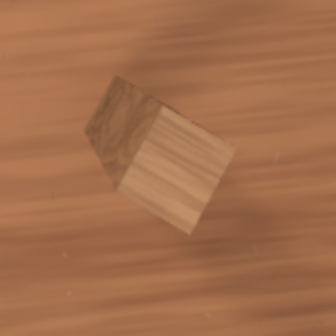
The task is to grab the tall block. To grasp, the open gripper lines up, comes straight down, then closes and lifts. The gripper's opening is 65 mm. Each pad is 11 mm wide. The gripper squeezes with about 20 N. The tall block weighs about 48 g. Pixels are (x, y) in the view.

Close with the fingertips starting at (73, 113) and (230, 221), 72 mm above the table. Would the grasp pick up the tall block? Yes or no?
Yes
